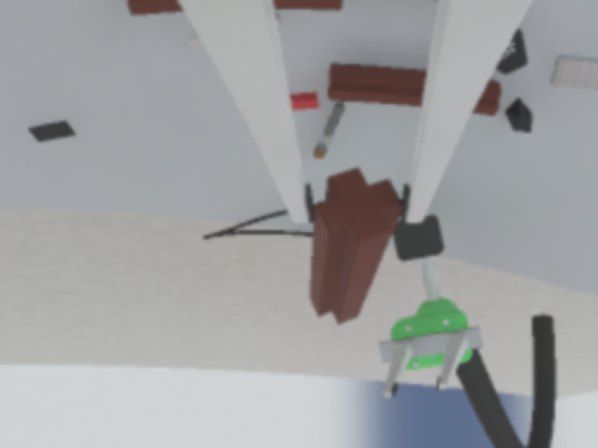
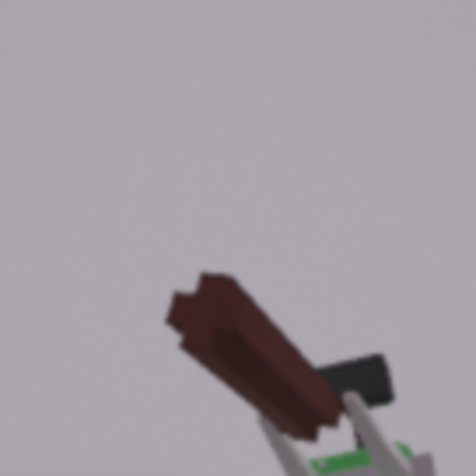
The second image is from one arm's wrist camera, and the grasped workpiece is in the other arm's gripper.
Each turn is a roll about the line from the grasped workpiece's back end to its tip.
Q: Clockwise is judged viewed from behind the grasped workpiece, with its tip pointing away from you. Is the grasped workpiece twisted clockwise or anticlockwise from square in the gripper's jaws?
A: anticlockwise
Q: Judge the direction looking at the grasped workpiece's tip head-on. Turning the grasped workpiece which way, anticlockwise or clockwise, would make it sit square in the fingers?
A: anticlockwise
